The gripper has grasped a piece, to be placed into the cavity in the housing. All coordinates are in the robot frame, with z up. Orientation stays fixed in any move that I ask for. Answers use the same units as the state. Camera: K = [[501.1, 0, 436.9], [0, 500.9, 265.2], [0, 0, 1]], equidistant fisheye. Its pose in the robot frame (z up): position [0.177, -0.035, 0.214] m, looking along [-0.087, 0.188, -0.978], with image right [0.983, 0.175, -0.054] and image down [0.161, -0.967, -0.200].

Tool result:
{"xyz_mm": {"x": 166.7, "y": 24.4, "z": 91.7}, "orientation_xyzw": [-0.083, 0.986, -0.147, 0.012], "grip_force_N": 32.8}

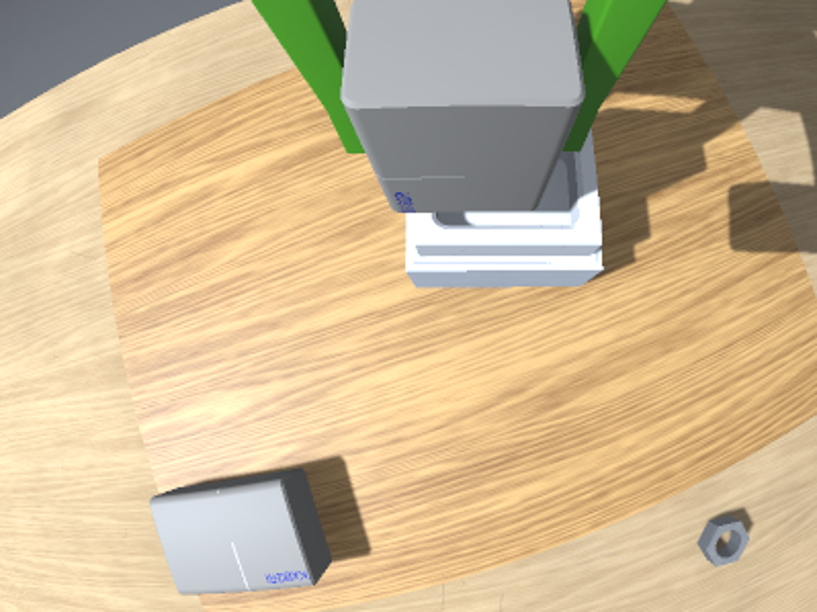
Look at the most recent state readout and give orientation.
[-0.083, 0.986, -0.147, 0.012]
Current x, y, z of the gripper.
{"x": 166.7, "y": 24.4, "z": 91.7}
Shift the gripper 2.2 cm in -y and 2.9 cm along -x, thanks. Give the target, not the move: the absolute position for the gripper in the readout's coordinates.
{"x": 137.7, "y": 2.4, "z": 91.7}
